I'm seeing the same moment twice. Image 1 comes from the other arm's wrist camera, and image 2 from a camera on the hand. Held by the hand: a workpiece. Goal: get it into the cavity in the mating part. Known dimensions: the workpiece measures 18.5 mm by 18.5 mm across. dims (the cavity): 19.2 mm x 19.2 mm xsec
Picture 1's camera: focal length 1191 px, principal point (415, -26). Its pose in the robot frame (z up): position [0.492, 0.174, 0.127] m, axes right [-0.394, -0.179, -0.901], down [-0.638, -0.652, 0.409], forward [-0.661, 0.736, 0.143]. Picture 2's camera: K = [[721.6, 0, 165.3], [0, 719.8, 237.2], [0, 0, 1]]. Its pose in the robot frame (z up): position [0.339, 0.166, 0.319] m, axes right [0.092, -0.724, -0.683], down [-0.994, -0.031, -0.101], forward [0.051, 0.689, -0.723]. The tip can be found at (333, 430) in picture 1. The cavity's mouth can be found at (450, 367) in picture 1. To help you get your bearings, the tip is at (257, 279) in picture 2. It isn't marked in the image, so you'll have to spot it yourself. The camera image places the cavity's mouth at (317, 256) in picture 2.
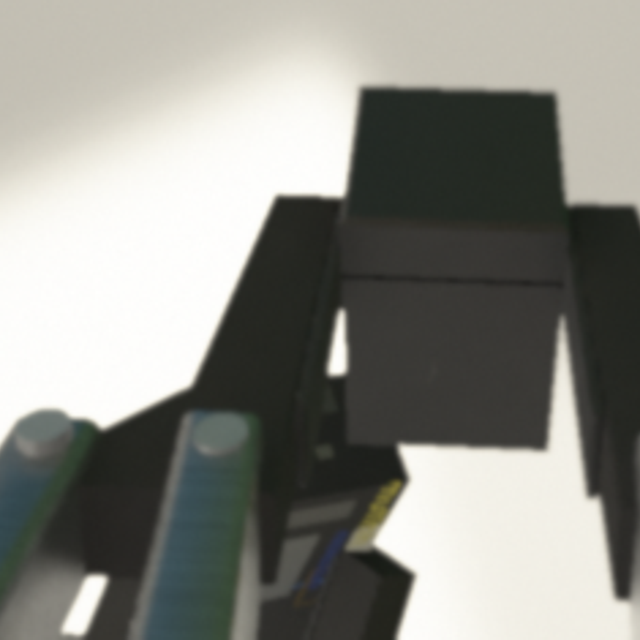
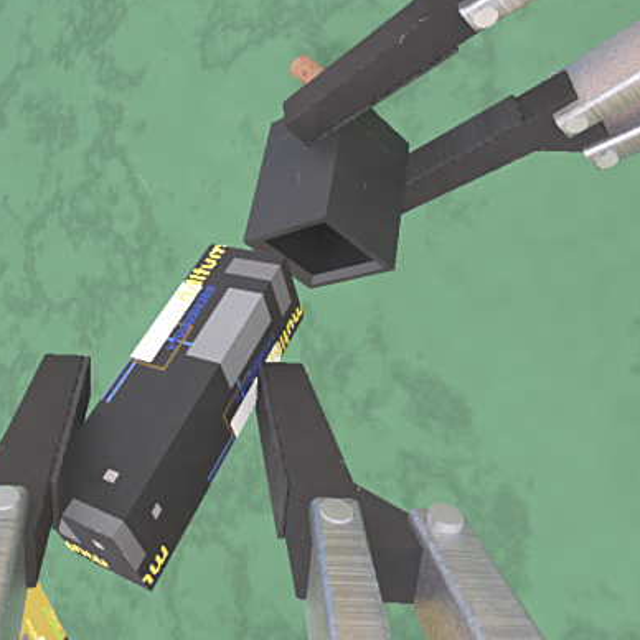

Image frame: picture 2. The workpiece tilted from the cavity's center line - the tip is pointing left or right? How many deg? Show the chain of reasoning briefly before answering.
Tip at (257, 279)
50 mm back along its center line: (138, 469)
If it were straight, that would be at (206, 511)
The difference has a component of 71.1 px left
At about 5.39 px/mm, that's 71.1 / 5.39 = 13.2 mm
Its rear end leans asin(13.2 / 50) = 15° that way, so its tip points right
Answer: Right, 15°
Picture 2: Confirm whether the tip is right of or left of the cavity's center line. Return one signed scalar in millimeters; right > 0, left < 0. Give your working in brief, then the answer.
Tip at (257, 279), cavity at (317, 256)
Gap along the axis ≈ 15.1 mm
Pushed straight in, it lands at (269, 222)
Its miss has a component of 52.8 px left
Scale that way ≈ 4.3 px/mm
Offset = 52.8 / 4.3 = 12.3 mm
Answer: -12.3
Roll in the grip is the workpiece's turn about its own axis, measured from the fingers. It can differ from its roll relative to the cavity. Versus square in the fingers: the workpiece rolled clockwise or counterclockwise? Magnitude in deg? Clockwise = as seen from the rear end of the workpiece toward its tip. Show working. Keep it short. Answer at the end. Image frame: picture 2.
Across its tip, its midline runs from (221, 273) to (295, 286)
Square in the fingers, that would run from (220, 263) to (295, 297)
So it's rolled about 22° counterclockwise
Answer: Counterclockwise, 22°
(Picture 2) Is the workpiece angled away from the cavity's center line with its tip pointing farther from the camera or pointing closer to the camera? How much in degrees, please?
Farther, 11°
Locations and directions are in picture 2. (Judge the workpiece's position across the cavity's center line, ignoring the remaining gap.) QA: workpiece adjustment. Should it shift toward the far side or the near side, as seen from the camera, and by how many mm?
Far side, 11.2 mm
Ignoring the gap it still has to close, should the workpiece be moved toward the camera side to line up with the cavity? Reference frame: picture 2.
No
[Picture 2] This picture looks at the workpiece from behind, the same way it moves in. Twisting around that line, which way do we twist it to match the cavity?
Counterclockwise.
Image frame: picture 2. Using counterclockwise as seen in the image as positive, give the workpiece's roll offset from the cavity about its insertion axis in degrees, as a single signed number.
-24
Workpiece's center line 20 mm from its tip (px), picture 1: (297, 503)
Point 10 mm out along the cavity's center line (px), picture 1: (448, 414)
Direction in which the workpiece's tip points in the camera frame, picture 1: [0.32, -0.77, -0.55]
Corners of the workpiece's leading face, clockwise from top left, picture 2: (210, 243), (286, 255), (304, 316), (232, 301)
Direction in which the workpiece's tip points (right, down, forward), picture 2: [0.50, -0.66, 0.56]
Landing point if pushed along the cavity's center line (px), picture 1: (330, 360)
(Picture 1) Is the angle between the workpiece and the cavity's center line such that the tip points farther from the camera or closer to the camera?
Closer
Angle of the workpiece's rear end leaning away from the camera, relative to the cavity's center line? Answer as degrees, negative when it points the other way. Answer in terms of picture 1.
+4
